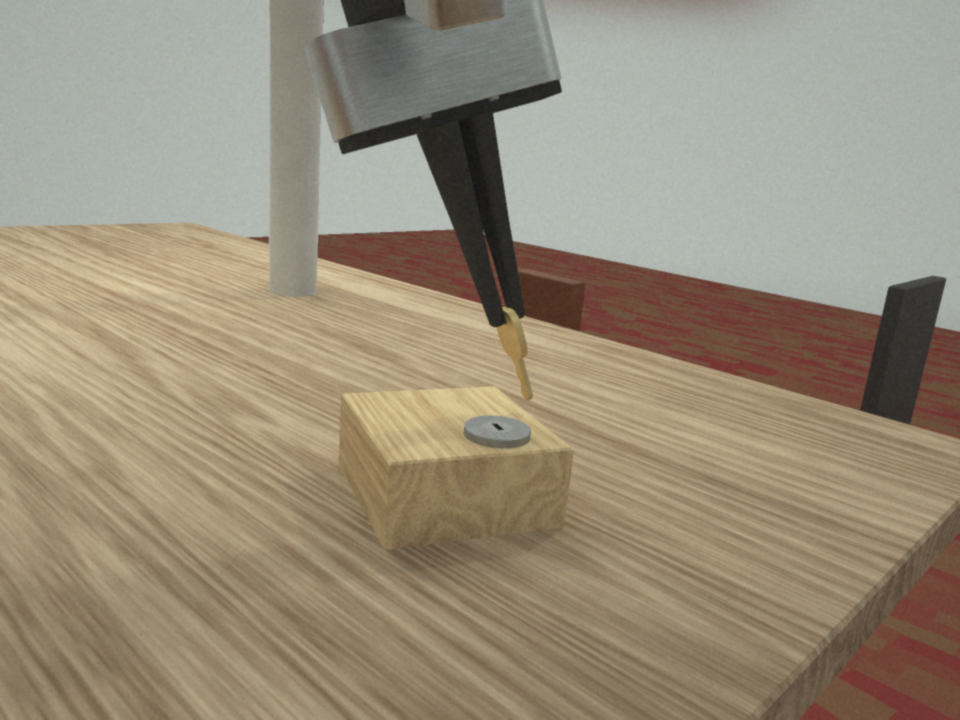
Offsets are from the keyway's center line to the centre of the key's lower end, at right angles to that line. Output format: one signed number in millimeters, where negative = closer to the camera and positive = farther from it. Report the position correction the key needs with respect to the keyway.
-38.0
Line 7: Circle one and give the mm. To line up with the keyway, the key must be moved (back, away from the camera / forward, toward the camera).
Forward, toward the camera, 38.0 mm
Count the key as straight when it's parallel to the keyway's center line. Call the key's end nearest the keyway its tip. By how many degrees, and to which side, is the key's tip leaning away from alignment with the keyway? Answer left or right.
20 degrees, right
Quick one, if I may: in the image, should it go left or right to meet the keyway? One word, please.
left
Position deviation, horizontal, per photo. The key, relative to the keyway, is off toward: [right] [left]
Right
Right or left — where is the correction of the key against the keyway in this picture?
Left
